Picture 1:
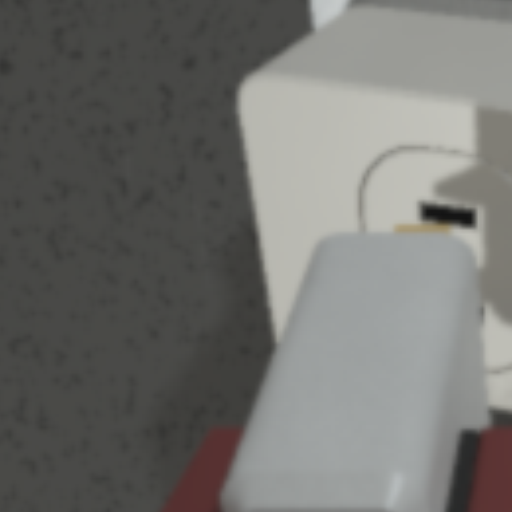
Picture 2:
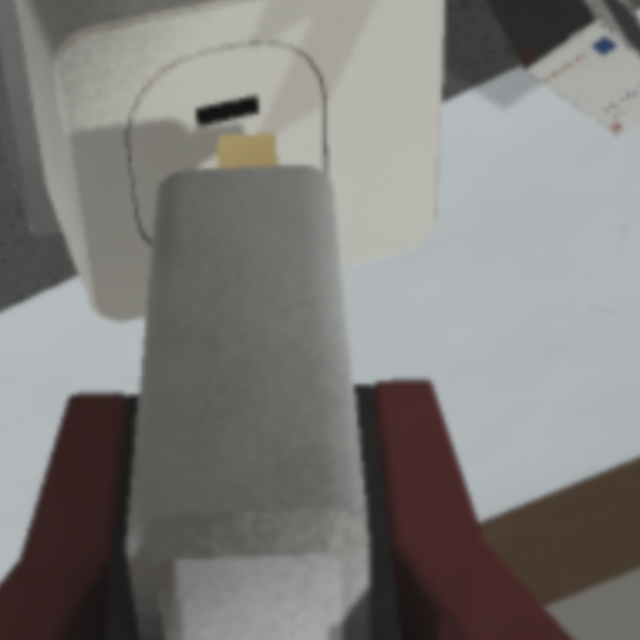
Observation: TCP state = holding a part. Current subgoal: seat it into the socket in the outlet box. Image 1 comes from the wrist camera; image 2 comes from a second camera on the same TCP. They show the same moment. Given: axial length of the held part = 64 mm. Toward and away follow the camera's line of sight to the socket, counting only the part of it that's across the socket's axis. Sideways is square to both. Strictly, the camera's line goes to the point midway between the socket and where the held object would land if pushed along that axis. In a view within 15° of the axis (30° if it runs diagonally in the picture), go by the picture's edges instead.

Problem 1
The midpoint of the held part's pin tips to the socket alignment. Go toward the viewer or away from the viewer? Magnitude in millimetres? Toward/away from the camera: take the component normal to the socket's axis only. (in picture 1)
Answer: 0.1 mm away
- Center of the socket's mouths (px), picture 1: (452, 264)
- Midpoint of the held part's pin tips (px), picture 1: (428, 278)
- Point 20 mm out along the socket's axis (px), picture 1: (378, 342)
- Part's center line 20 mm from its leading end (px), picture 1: (406, 367)
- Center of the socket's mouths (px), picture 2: (230, 157)
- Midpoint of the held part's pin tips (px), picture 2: (250, 185)
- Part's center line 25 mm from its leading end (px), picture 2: (252, 332)
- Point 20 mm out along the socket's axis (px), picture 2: (289, 258)
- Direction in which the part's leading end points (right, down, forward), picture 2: [0.00, -0.57, 0.82]
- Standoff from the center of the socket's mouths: 5.3 mm
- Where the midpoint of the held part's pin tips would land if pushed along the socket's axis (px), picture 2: (235, 160)
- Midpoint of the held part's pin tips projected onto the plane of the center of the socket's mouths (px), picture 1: (447, 258)
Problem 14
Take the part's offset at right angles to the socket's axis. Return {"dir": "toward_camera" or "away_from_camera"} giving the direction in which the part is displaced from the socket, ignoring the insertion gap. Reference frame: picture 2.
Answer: {"dir": "away_from_camera"}
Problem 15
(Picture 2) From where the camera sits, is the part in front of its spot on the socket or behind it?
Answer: behind
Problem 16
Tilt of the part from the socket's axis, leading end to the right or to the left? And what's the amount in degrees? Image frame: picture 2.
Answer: 16° right
